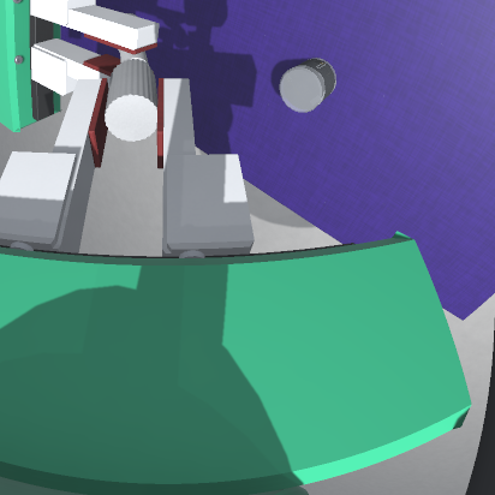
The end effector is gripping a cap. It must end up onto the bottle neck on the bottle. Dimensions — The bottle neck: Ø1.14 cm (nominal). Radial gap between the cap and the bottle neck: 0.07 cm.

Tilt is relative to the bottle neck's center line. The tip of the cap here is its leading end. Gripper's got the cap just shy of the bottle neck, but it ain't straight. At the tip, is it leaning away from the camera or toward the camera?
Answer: Away

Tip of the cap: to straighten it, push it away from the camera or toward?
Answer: Toward

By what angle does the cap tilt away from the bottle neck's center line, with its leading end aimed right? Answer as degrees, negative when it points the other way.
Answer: +4

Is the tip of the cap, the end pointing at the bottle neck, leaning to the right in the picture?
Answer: Yes

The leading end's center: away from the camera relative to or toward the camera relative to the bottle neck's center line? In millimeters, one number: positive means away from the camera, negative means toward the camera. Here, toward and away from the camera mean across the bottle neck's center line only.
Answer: +2

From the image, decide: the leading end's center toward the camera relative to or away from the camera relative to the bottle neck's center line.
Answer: Away

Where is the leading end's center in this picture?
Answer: [132, 80]

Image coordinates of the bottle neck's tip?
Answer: [135, 70]

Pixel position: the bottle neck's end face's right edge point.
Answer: [149, 68]

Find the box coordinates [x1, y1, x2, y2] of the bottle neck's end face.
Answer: [122, 58, 149, 83]

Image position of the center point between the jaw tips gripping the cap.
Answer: [134, 95]

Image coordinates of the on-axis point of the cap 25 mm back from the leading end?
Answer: [132, 112]

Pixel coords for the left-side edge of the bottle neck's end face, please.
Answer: [122, 73]

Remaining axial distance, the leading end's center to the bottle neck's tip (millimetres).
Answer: 4 mm

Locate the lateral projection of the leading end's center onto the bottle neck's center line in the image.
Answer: [136, 74]
